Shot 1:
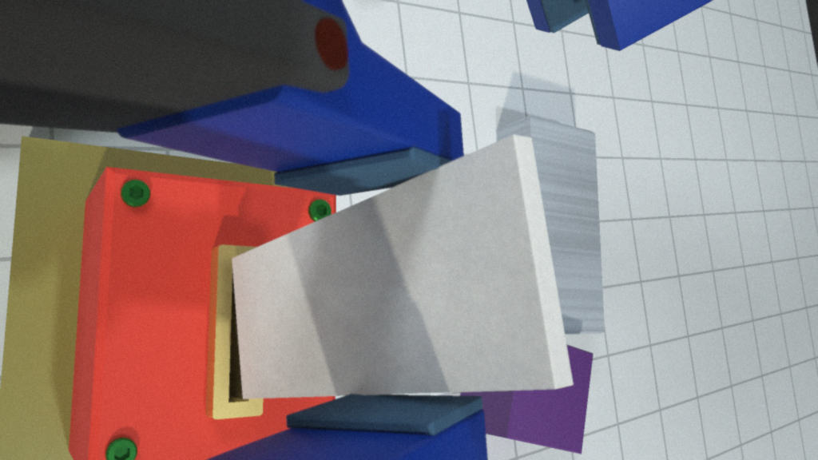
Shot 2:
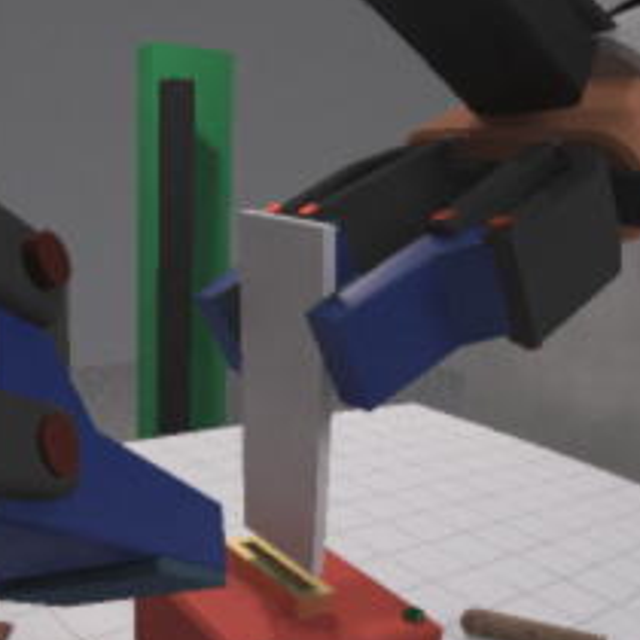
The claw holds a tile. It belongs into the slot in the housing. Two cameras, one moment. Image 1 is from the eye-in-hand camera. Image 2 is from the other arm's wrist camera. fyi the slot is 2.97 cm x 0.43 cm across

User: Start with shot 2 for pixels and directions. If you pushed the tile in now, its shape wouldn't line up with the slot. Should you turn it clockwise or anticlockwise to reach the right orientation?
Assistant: Turn it clockwise.

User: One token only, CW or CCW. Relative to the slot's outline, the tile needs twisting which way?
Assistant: CW

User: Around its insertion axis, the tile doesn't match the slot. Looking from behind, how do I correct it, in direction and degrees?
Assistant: Clockwise by 4.5°

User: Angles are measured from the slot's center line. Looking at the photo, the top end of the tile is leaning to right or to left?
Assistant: left

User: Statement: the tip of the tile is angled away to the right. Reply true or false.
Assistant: true

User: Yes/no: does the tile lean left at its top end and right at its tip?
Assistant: yes

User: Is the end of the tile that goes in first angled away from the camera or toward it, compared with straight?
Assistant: away

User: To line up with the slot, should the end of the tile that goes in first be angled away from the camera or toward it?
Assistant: toward

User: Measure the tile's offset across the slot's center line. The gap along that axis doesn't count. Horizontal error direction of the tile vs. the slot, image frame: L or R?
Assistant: R
